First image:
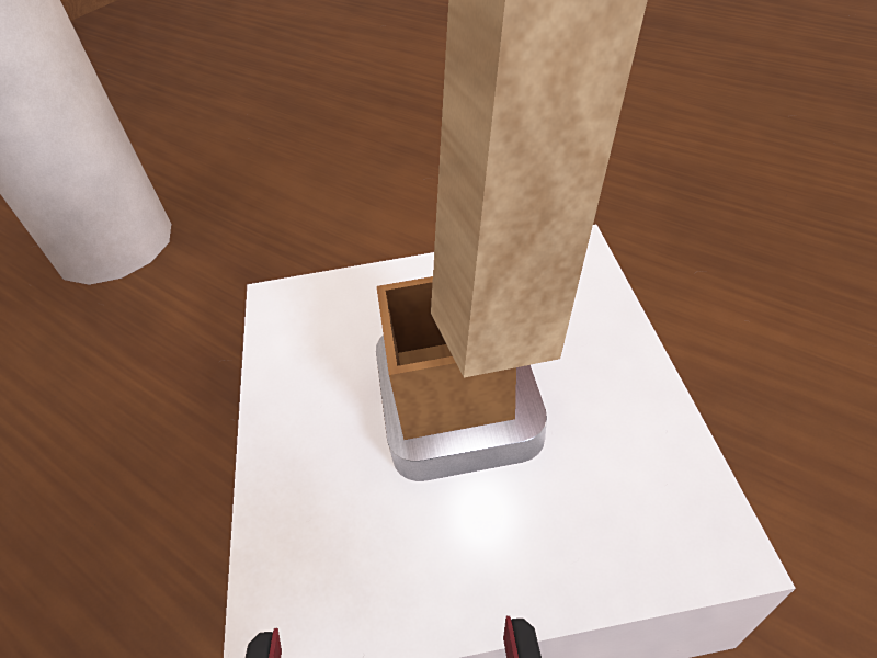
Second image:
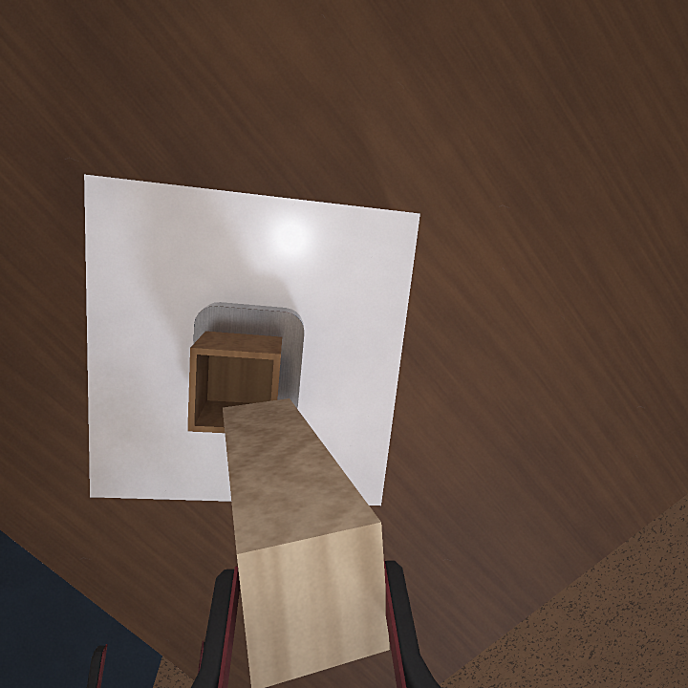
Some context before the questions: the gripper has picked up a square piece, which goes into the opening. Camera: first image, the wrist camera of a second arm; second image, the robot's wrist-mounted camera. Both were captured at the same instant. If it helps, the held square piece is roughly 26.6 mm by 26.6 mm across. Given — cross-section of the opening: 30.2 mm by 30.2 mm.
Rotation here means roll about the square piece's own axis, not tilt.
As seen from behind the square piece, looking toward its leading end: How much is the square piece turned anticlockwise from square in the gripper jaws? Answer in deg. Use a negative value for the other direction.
4
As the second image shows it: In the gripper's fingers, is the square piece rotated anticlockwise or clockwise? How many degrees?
4° anticlockwise
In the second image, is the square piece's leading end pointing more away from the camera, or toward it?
Away
